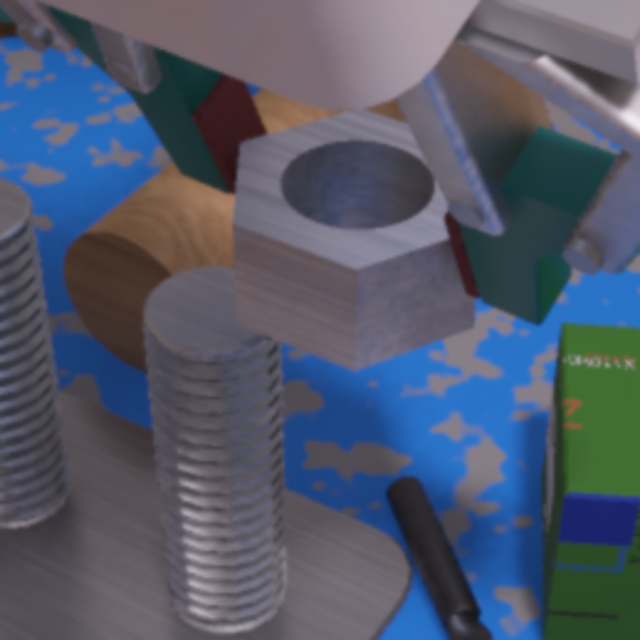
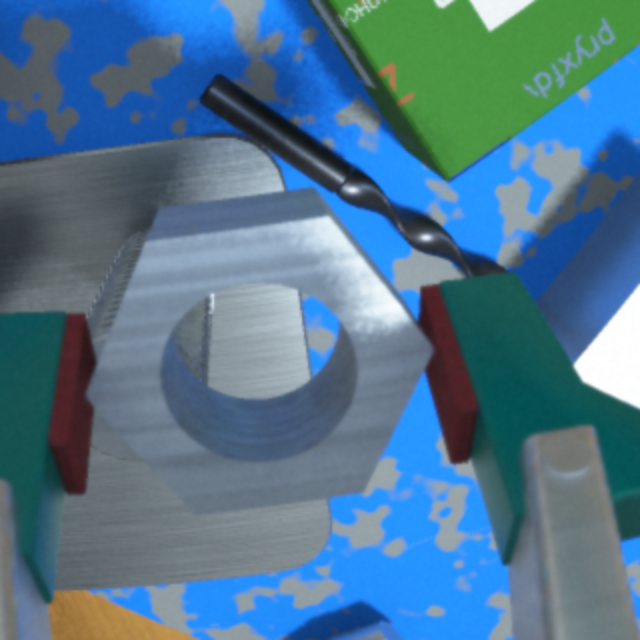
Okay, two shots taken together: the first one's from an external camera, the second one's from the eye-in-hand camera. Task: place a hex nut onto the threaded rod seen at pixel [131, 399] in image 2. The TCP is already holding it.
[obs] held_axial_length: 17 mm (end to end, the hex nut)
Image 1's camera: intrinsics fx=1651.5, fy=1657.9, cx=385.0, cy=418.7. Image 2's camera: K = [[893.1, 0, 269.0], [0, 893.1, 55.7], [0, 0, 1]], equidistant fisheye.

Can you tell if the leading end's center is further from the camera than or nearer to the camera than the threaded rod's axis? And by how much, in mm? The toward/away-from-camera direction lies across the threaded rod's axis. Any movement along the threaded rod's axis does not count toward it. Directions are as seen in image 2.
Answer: Nearer, 14.2 mm

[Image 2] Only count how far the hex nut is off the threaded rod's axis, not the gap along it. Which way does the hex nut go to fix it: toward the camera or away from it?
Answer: Away from the camera, 14.2 mm.

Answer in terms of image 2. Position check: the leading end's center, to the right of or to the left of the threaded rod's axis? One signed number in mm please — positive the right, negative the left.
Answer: 14.5
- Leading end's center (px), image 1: (355, 285)
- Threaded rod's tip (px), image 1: (211, 306)
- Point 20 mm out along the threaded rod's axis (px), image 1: (204, 188)
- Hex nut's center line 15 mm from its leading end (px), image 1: (357, 196)
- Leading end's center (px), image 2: (255, 323)
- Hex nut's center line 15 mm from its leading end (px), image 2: (258, 369)
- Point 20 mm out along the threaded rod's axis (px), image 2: (112, 472)
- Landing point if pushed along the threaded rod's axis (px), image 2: (254, 312)
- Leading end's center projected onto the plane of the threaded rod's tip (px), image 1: (355, 309)
